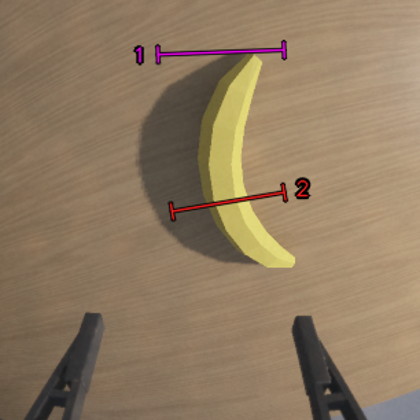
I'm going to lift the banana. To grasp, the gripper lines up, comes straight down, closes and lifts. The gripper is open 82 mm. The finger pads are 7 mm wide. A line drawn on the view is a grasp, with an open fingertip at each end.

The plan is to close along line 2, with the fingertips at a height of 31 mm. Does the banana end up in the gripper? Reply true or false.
false
